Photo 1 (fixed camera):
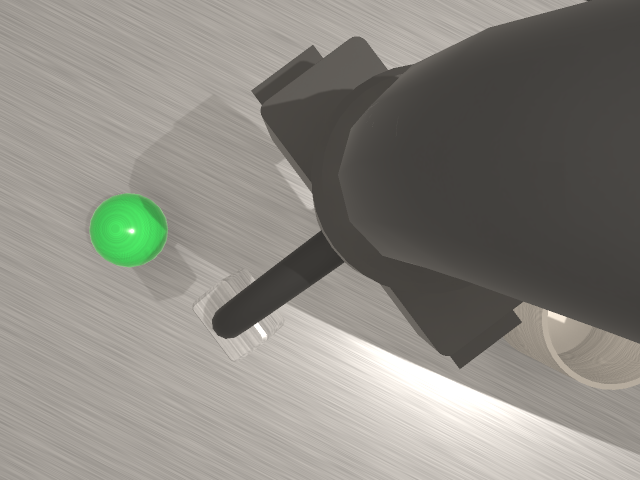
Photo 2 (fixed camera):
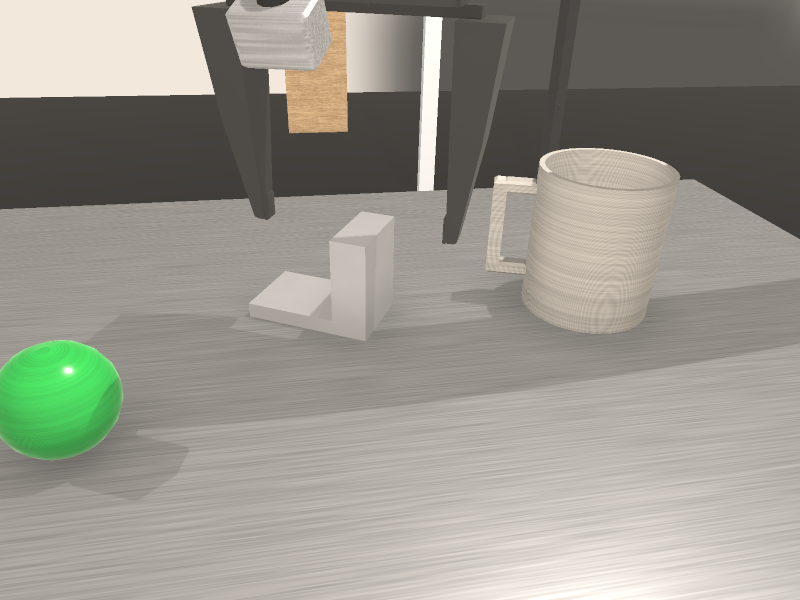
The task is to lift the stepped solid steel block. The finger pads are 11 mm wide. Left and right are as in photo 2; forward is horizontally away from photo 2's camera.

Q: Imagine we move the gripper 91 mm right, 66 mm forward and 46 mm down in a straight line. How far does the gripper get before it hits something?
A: About 64 mm
